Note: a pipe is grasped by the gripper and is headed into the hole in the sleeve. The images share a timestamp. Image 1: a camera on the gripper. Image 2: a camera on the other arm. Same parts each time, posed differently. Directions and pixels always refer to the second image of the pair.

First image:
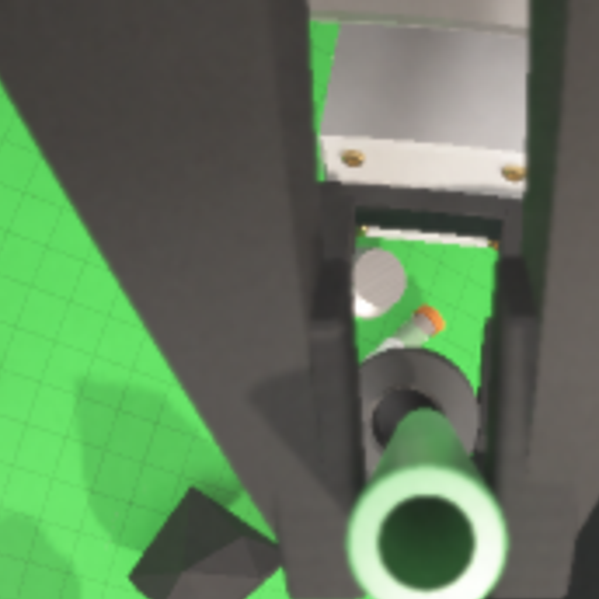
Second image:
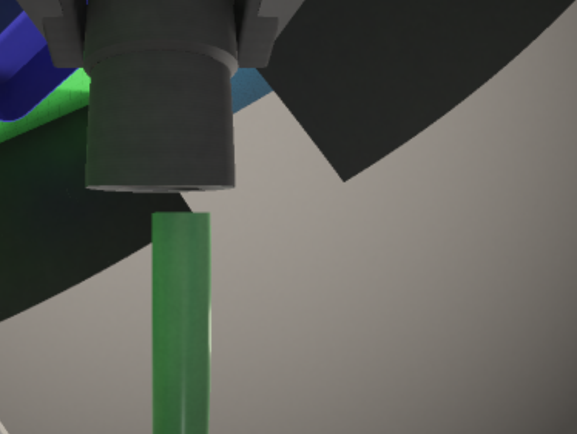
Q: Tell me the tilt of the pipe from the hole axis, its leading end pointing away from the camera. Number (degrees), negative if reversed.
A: 1

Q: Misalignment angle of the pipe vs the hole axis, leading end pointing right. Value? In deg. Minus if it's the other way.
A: 0
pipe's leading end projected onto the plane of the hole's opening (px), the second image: [181, 189]

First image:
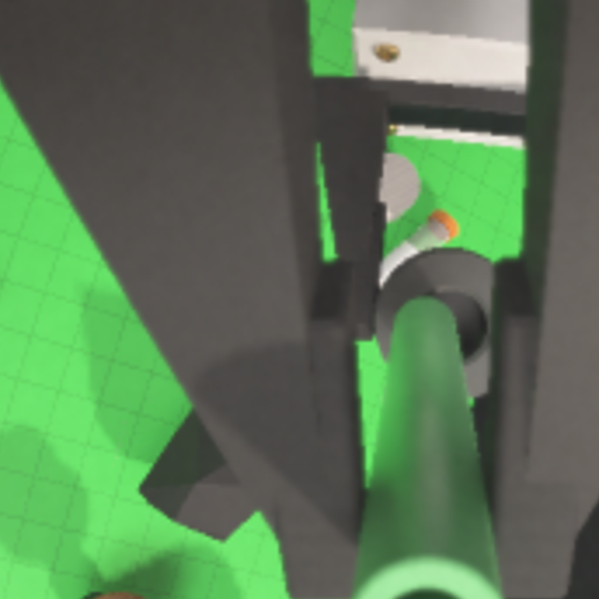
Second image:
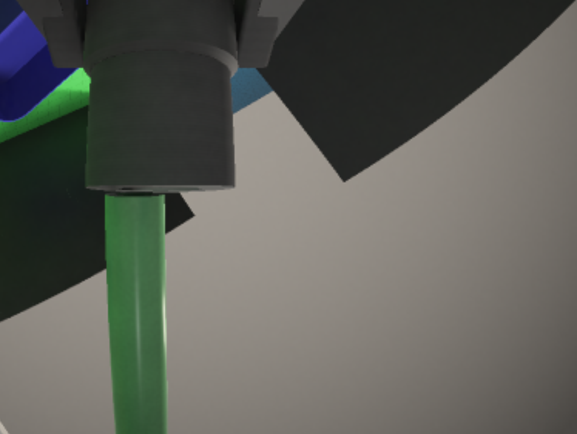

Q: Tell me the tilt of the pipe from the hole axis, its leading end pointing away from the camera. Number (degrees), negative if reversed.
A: -8

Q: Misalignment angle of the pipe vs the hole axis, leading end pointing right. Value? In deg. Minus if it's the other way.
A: -1
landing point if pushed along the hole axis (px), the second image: [134, 189]

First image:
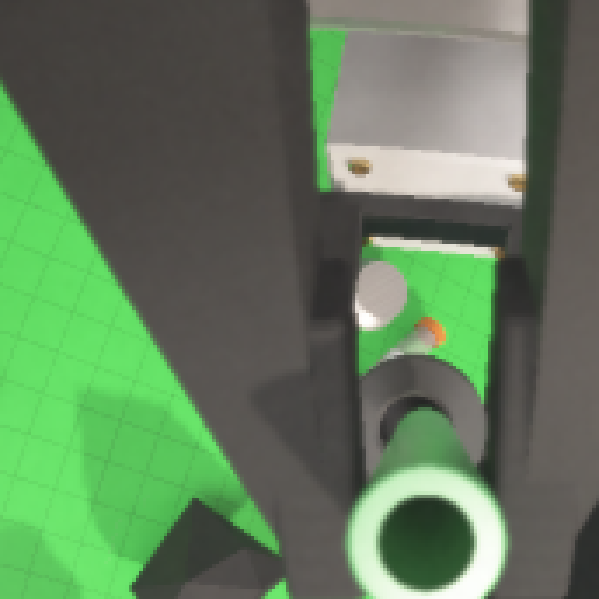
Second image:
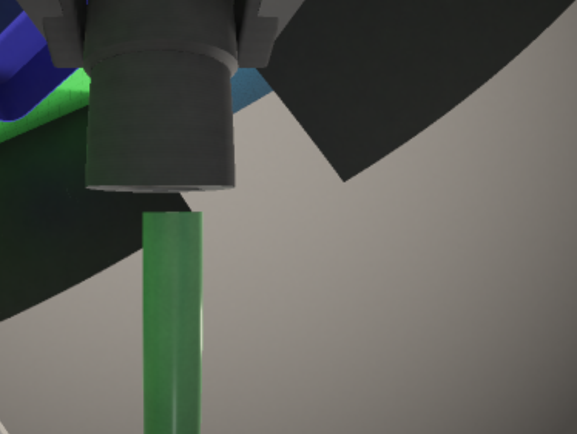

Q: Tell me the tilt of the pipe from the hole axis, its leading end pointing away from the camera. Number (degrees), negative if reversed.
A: 0

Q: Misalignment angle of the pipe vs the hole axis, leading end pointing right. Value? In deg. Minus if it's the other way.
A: 0
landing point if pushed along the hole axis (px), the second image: [172, 189]

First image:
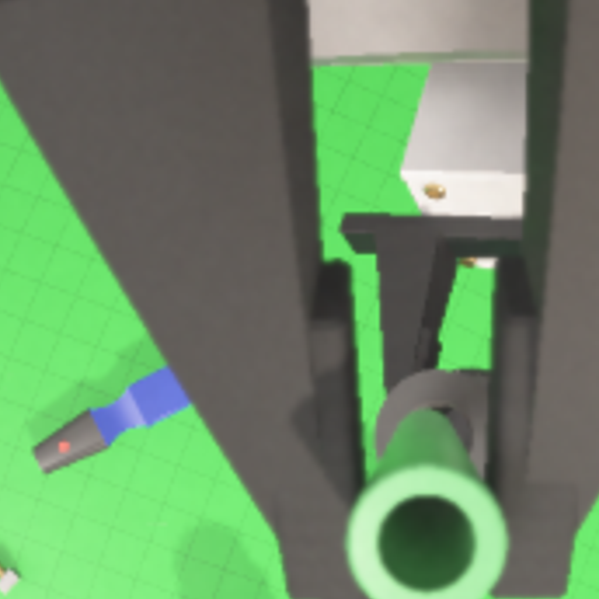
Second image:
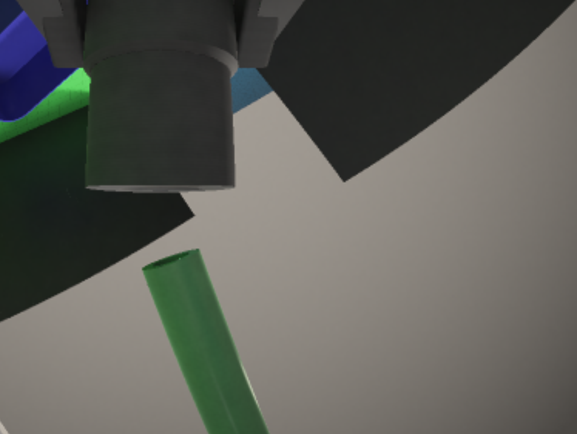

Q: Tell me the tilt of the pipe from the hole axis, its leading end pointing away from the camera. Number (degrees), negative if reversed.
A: -1

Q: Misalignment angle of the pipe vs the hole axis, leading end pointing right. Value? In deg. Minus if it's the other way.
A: -19
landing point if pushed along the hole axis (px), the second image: [170, 189]

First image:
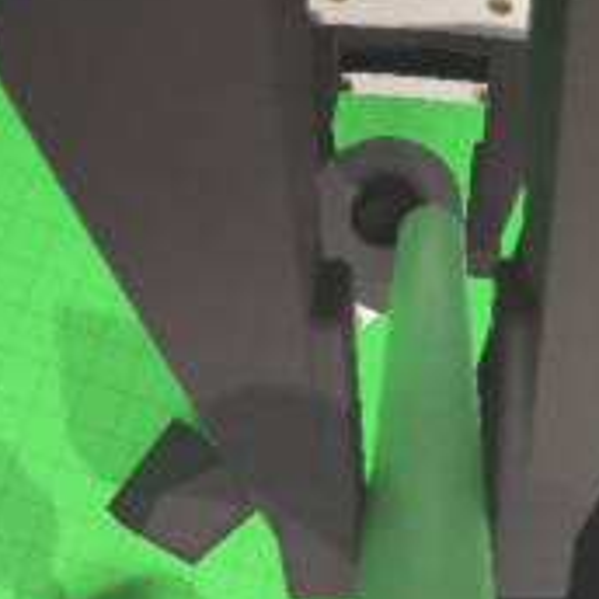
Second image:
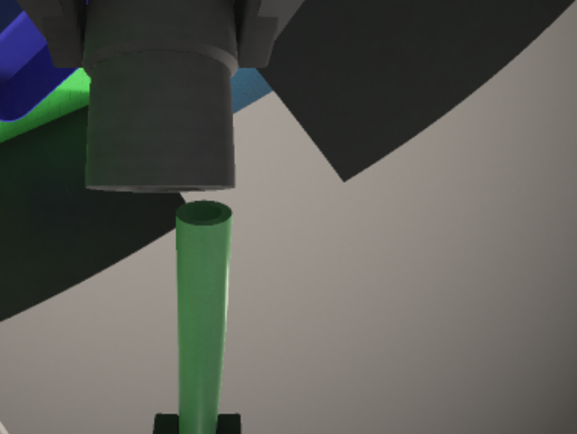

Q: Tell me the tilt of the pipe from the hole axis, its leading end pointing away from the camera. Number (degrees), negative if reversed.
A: -27

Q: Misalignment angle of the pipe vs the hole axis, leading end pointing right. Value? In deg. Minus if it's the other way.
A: 0
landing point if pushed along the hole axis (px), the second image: [203, 190]
